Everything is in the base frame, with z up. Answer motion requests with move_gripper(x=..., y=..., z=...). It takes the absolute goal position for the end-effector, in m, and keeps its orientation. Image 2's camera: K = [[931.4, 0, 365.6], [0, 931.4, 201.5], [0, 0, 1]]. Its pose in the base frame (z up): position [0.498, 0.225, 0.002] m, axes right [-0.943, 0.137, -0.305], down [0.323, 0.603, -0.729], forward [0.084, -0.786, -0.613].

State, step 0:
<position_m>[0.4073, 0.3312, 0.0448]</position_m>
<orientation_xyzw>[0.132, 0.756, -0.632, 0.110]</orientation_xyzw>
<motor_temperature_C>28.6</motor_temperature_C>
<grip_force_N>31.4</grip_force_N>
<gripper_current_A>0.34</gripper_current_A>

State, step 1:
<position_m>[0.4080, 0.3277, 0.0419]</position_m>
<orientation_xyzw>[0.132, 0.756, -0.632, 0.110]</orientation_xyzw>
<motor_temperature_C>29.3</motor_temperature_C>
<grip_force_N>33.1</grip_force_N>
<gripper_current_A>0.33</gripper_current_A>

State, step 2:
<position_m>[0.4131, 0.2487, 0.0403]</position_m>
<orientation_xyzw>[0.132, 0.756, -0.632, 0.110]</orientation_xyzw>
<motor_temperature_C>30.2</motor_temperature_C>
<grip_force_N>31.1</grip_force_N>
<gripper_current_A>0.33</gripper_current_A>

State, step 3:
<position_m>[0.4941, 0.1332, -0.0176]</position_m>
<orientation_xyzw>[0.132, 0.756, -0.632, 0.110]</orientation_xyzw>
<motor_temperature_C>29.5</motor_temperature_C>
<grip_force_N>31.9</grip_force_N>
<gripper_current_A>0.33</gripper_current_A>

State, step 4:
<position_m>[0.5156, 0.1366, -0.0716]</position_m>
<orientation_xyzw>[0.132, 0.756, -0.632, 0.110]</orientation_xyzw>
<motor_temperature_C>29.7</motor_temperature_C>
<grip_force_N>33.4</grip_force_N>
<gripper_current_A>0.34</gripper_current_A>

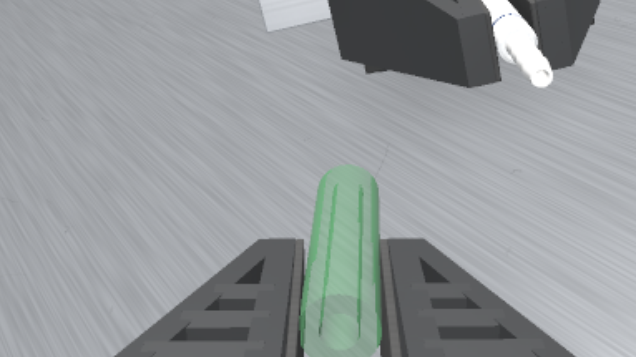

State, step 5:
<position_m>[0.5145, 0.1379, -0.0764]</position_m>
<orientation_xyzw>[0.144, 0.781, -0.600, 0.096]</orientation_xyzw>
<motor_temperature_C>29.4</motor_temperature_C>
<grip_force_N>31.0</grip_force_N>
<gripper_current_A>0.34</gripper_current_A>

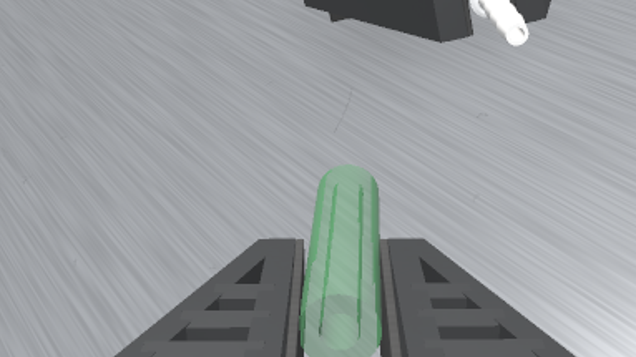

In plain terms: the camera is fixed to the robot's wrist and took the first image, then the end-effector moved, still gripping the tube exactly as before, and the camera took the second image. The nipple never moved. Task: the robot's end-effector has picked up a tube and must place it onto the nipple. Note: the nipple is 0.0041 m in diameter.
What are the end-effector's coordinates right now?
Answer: [0.5145, 0.1379, -0.0764]

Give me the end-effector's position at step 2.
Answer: [0.4131, 0.2487, 0.0403]
